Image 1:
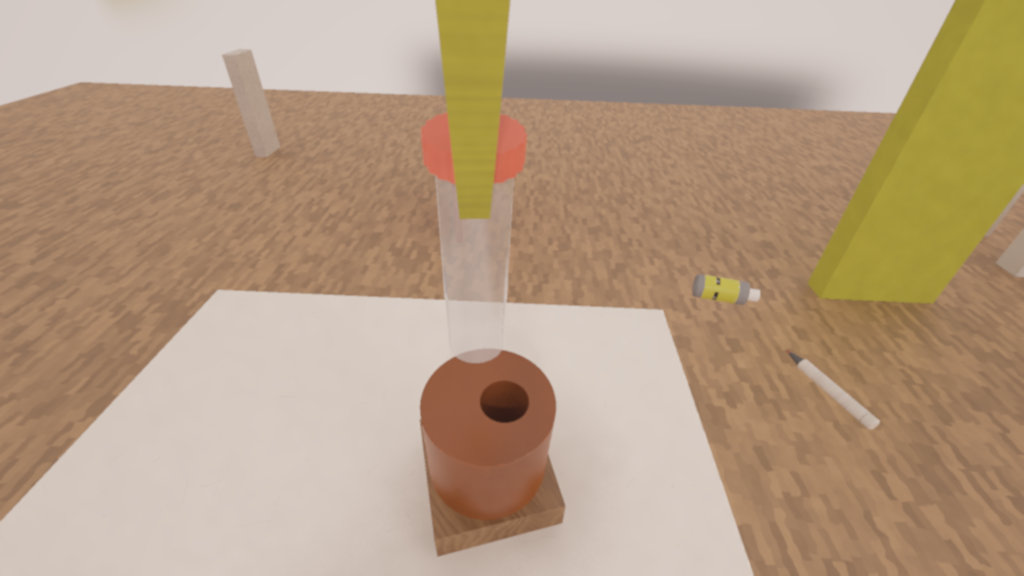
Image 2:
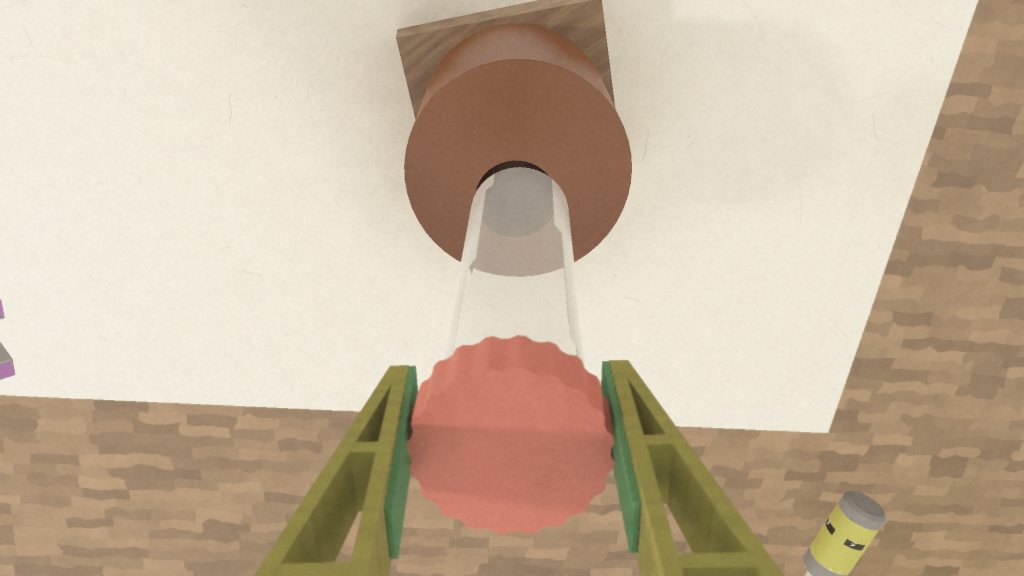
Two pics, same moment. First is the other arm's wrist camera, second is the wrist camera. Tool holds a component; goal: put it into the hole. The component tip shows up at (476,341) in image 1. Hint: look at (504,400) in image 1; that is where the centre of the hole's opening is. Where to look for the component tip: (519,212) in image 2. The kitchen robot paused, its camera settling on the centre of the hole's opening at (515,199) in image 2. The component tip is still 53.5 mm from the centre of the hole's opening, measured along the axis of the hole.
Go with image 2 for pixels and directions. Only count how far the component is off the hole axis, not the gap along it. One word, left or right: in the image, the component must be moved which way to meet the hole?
left

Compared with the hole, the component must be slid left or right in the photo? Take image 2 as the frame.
Left

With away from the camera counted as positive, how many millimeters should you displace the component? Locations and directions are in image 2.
16 mm

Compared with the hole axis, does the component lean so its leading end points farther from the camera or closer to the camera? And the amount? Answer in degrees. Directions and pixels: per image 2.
0°

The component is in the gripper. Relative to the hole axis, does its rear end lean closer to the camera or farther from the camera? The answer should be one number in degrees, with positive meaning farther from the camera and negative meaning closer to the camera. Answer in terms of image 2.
0

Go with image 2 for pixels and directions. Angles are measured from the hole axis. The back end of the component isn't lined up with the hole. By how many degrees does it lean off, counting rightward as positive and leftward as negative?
-2°

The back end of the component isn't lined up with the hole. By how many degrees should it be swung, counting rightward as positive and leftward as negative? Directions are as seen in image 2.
+2°
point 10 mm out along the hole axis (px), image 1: (505,391)
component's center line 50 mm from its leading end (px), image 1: (475,268)
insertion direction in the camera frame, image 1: [-0.05, 0.73, 0.68]
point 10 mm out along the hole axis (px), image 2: (516,209)
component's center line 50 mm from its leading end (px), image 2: (516,290)
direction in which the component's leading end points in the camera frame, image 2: [0.03, -0.45, 0.89]
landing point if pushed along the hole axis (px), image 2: (517,156)
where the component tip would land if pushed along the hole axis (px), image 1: (477,401)
